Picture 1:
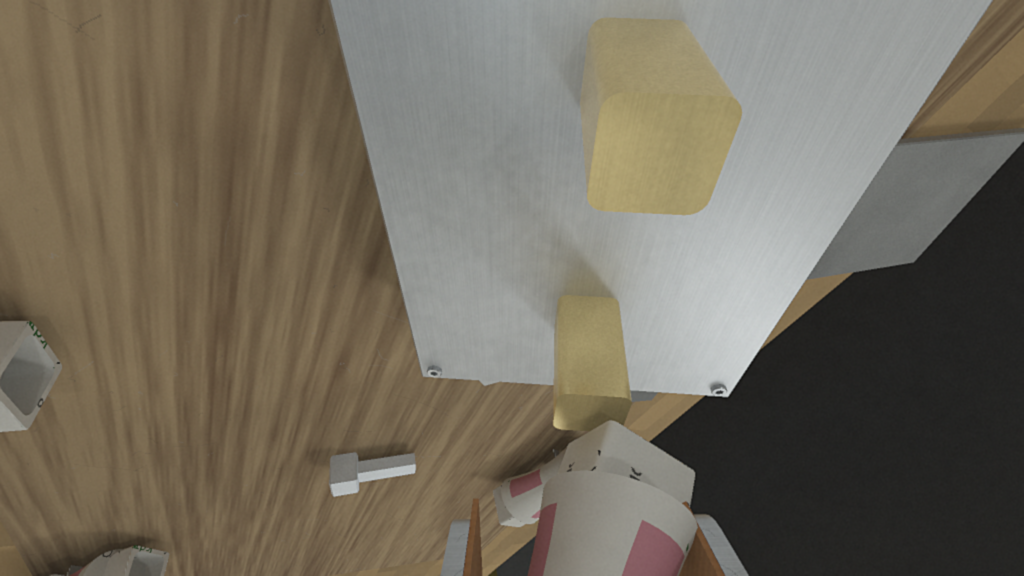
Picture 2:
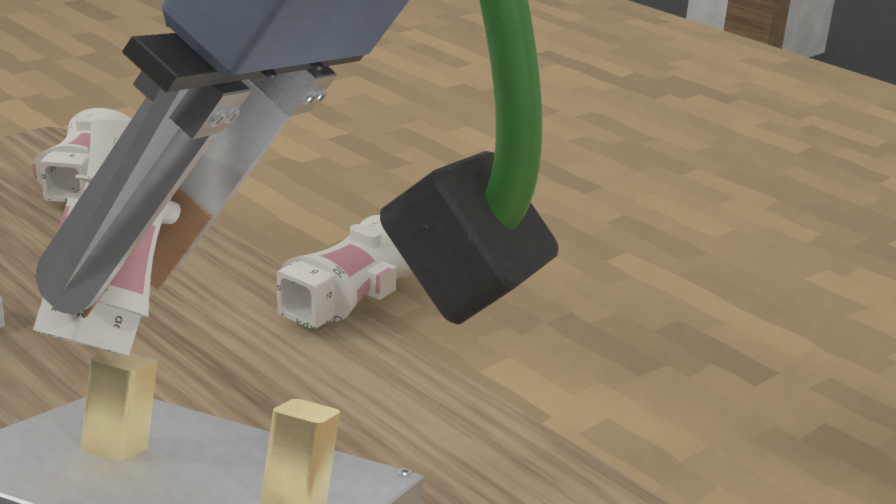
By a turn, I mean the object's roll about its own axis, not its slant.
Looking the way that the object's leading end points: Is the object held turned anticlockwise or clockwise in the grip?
clockwise
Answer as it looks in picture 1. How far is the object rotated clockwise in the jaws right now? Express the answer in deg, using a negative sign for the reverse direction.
+23.6
